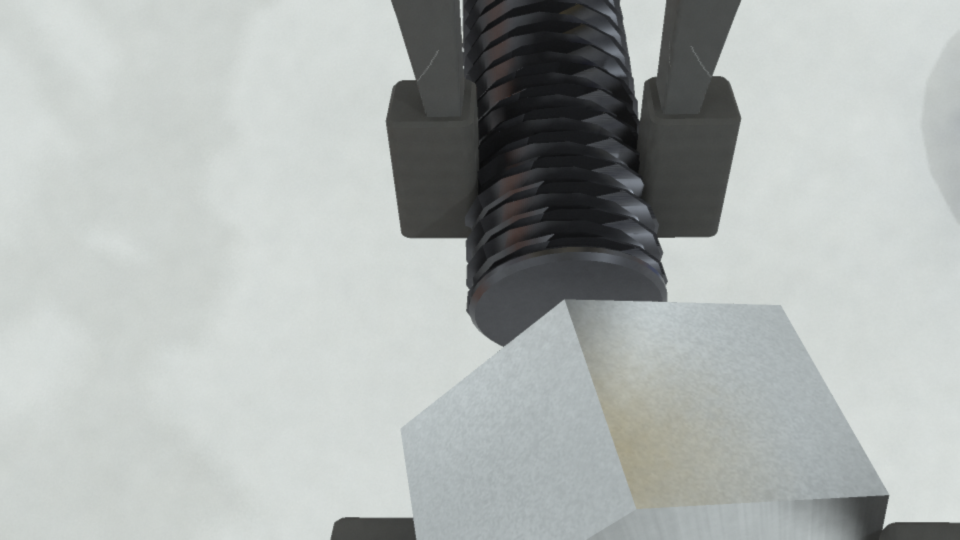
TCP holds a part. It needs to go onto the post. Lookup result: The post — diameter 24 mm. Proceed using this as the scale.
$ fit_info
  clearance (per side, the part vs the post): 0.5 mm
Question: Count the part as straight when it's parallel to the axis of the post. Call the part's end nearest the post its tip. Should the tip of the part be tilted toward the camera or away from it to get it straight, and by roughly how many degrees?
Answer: Toward the camera, 8°

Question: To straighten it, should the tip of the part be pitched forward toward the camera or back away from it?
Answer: The tip should be pitched forward toward the camera.
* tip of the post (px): (568, 312)
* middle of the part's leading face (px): (604, 421)
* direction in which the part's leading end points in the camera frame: [-0.19, -0.72, 0.67]
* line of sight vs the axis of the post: 60°
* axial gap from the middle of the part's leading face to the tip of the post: 14 mm
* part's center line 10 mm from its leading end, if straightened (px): (615, 515)
